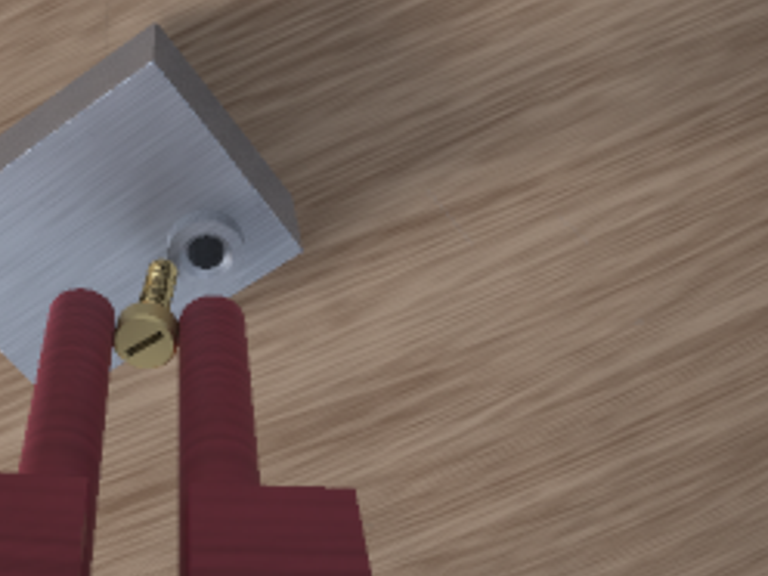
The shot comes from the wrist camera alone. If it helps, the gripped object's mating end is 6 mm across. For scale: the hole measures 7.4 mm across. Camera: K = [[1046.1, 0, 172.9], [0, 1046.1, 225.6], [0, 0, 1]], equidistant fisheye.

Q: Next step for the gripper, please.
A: Tilt the gripped object's tail end 6° right, pivoting on its tip. Shift the gripped object 8.4 mm right and 2.3 mm closer to the camera. Then push it straight in.
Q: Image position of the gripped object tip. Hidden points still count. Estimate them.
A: (163, 271)
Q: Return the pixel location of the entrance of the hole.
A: (206, 256)
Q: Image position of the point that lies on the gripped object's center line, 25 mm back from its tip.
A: (144, 341)
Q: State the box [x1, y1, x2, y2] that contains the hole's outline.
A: [187, 239, 225, 272]
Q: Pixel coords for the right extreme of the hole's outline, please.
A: (225, 256)
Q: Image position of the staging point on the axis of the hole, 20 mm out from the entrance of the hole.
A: (208, 311)
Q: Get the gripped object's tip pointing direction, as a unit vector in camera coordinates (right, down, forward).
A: [0.12, -0.45, 0.89]
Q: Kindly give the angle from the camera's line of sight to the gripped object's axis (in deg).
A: 30°
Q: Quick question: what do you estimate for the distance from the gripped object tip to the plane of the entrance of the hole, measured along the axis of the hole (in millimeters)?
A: 2.0 mm
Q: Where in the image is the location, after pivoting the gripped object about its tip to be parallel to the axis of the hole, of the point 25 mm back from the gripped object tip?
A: (160, 344)
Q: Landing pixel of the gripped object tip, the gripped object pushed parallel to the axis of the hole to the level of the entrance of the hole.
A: (163, 266)
